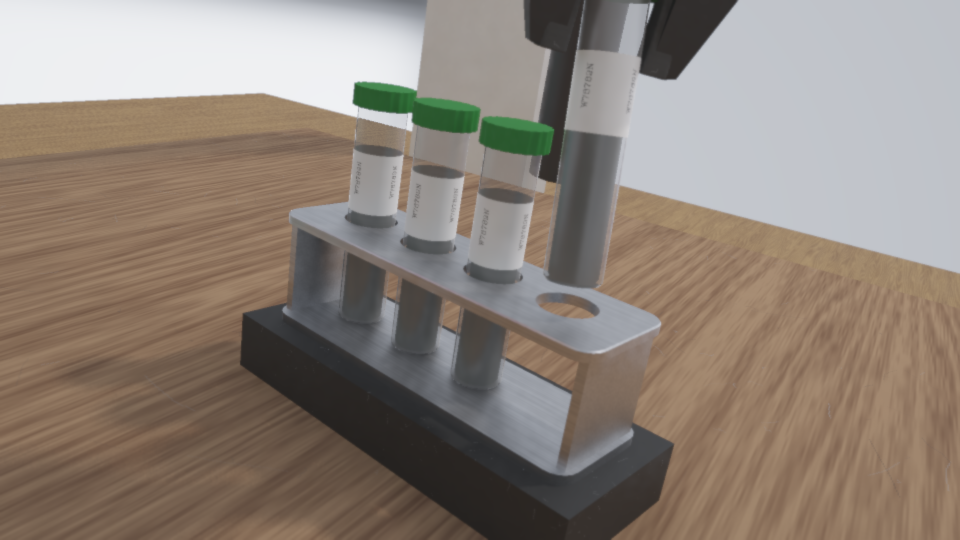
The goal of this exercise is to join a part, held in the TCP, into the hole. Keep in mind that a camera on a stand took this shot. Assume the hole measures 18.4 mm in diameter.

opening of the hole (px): (567, 305)
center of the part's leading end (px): (572, 281)
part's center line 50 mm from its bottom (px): (601, 95)
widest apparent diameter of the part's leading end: 55 px
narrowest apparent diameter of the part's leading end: 11 px
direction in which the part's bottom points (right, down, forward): [-0.13, 0.97, 0.20]
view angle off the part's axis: 79 degrees
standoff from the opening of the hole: 8 mm
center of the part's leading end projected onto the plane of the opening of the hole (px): (566, 309)
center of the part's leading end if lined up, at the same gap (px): (573, 277)

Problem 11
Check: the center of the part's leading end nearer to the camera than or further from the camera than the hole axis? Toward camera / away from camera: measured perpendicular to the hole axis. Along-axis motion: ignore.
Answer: nearer

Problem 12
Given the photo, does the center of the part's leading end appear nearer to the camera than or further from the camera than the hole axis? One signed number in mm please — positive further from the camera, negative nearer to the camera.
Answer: -4

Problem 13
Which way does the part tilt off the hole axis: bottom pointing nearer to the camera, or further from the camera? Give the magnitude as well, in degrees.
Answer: nearer, 8 degrees

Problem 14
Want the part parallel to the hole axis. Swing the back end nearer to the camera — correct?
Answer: yes
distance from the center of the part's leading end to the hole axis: 4 mm
